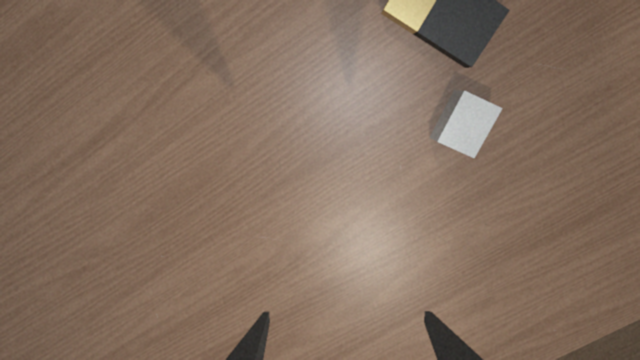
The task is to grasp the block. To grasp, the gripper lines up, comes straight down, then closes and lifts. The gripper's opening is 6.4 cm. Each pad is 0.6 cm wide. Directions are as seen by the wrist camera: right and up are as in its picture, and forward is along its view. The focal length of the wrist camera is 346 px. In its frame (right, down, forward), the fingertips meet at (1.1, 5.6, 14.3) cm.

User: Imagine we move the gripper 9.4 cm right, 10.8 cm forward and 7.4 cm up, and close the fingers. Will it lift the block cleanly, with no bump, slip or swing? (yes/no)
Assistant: no
